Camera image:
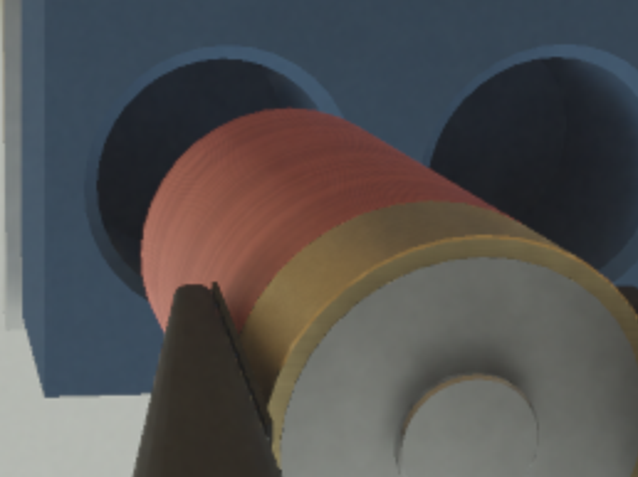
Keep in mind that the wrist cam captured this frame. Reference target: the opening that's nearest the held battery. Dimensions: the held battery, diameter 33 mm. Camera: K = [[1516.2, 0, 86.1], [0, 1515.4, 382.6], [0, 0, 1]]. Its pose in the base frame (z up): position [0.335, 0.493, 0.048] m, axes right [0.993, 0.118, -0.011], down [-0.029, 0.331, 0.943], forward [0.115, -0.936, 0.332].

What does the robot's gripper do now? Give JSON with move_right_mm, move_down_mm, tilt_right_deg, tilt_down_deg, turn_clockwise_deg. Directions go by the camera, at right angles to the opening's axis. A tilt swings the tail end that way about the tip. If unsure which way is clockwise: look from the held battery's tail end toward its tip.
{"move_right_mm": 0.5, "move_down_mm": 0.2, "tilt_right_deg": 0, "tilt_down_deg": 0, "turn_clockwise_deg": 0}

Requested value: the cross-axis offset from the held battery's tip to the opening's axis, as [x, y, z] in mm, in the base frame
[0.5, 0.0, 0.2]

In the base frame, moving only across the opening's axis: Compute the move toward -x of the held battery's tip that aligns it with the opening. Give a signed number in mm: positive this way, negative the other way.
-0.5

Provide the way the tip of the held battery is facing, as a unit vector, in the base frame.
[0.00, -1.00, 0.00]

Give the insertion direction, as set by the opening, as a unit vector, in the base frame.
[0.00, -1.00, 0.00]

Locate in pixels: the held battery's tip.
(280, 249)

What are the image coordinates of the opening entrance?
(221, 185)

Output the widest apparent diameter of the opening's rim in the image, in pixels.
250 px

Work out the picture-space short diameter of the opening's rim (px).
235 px

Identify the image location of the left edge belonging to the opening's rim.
(98, 188)

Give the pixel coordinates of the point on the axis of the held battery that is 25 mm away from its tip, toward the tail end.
(339, 310)

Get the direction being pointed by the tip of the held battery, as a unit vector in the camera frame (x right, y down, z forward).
[-0.12, -0.33, 0.94]

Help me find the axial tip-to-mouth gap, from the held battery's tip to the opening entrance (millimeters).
36.5 mm

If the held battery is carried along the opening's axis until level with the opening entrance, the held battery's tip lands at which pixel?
(218, 184)

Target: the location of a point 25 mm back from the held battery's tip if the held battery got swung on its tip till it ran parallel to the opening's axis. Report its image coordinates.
(339, 310)
